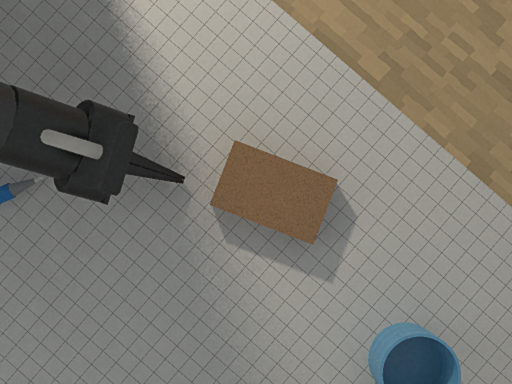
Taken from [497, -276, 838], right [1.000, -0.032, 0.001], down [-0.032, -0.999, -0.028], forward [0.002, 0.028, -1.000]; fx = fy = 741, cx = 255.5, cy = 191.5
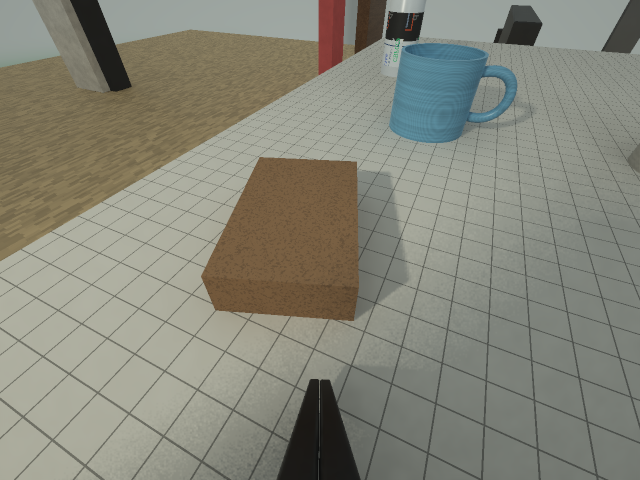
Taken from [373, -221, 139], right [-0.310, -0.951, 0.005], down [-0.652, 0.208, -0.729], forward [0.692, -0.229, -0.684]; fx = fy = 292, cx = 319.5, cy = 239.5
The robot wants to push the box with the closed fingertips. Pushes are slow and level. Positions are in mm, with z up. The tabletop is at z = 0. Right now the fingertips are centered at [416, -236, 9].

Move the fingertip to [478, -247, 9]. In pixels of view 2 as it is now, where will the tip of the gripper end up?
[304, 277]

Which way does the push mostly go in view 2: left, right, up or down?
up

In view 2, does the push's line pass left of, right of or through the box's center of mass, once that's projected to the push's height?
Through it

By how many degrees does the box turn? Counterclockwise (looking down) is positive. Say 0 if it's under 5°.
0
